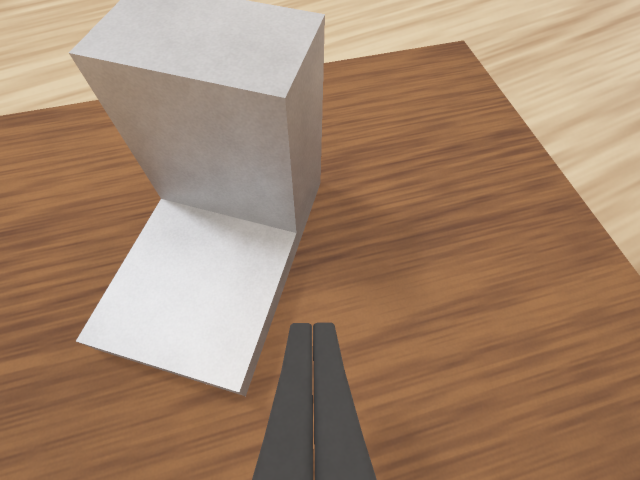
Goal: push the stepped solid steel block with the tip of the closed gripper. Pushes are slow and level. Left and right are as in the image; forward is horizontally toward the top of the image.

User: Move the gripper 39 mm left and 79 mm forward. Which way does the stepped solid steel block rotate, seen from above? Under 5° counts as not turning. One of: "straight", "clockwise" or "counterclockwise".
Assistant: counterclockwise
